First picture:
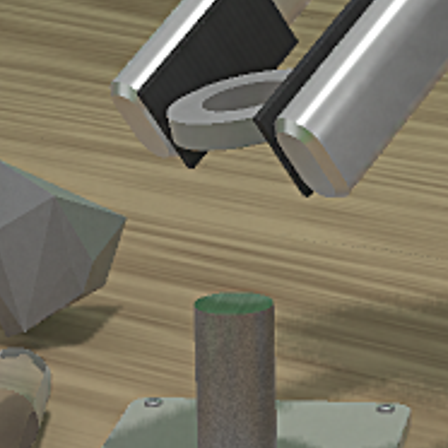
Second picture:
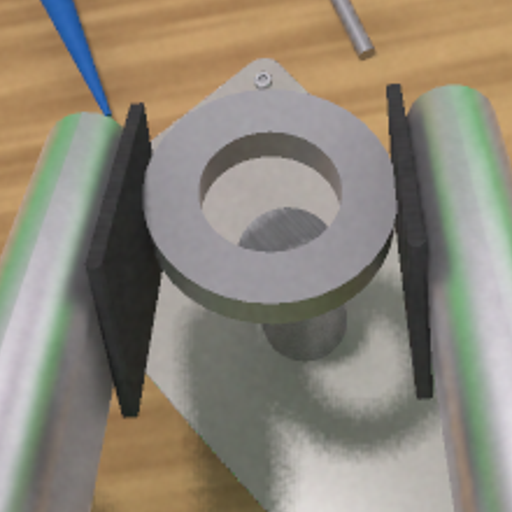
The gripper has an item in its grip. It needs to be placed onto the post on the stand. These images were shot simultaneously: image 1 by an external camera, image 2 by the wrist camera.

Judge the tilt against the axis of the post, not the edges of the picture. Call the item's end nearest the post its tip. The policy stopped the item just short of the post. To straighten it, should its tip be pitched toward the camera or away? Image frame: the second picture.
Its tip should be pitched away from the camera.
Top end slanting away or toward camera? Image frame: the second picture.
away
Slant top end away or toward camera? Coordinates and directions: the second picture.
toward
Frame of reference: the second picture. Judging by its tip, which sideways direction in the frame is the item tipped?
Left
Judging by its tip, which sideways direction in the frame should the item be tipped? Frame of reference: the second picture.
Right
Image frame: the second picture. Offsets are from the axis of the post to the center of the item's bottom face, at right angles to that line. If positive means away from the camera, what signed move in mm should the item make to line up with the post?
+7.3 mm
